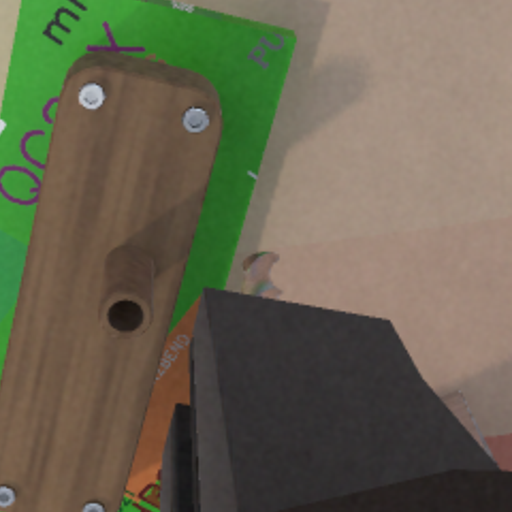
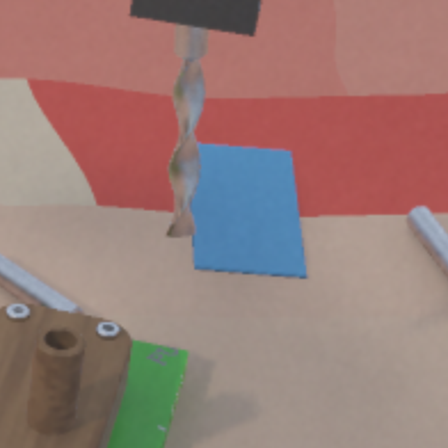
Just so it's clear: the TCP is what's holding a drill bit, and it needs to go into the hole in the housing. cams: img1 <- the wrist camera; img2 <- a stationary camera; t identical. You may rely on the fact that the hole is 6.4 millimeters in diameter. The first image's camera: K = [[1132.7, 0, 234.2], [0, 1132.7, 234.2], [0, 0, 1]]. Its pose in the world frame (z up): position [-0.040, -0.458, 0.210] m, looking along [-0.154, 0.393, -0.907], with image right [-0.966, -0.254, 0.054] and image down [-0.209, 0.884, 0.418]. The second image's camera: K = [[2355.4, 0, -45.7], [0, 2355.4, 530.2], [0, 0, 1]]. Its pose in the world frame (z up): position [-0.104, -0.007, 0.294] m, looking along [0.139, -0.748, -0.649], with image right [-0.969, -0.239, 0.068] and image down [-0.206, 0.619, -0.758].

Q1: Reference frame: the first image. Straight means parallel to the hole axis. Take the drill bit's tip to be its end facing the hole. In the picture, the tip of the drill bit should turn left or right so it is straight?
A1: left
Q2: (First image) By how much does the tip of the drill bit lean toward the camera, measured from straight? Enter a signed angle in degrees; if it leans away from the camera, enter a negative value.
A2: -6°
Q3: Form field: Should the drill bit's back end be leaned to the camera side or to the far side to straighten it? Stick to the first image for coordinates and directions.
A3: The back end should be leaned 6° to the far side.
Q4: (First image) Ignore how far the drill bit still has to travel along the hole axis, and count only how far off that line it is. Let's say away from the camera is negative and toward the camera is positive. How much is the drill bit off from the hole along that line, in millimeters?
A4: +16.5 mm
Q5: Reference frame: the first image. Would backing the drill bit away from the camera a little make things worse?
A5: No
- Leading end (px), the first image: [261, 260]
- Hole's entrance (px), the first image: [125, 316]
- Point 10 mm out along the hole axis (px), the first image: [123, 345]
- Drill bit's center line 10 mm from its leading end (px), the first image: [261, 283]
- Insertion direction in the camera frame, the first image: [-0.05, -0.42, 0.91]
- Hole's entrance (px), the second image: [60, 339]
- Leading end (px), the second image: [180, 233]
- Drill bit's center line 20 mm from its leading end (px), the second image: [186, 136]
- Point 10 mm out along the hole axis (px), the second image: [65, 295]
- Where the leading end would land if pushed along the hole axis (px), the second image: [171, 293]
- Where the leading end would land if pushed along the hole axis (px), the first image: [255, 224]
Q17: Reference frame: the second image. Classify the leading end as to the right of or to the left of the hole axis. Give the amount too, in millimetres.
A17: 19.7 mm right
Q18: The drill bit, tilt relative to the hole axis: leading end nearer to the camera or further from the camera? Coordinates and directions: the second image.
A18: Nearer
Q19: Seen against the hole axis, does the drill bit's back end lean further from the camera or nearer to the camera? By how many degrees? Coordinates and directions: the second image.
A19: 6° further
